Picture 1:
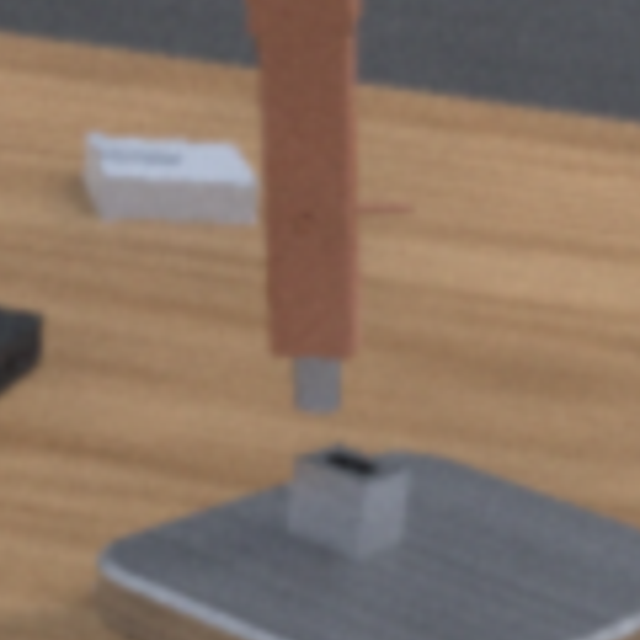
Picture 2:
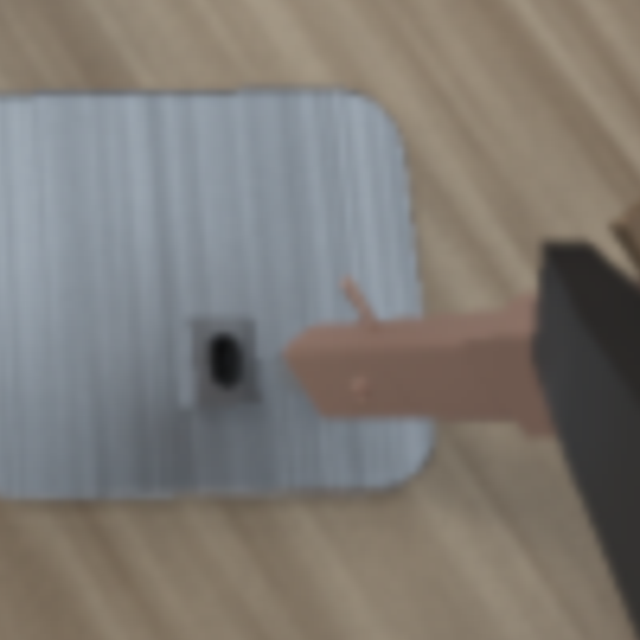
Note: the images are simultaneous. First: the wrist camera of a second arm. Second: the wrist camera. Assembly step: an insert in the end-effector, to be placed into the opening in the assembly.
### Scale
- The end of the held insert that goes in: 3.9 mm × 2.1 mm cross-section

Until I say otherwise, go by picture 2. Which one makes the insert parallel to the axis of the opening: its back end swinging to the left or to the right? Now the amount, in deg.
left, 12°
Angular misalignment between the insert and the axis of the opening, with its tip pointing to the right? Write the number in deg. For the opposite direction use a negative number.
-12
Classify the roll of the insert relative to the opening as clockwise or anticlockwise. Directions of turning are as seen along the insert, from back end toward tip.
anticlockwise
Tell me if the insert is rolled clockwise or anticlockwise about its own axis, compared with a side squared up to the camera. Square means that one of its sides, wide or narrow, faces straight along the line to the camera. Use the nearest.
anticlockwise
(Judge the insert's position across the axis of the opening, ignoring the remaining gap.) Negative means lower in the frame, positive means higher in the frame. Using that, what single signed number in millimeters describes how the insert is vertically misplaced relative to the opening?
-1.1 mm
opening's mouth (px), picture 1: [352, 463]
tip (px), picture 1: [317, 406]
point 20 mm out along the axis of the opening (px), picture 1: [381, 221]
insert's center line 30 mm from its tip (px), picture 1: [305, 43]
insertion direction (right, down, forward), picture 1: [-0.11, 0.93, 0.35]
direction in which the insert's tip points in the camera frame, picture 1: [0.03, 0.86, 0.50]
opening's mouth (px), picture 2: [225, 360]
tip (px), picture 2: [289, 373]
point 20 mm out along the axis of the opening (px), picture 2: [291, 355]
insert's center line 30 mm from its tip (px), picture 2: [507, 365]
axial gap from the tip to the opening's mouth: 5.3 mm
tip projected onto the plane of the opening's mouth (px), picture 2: [271, 373]
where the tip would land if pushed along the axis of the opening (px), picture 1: [310, 469]
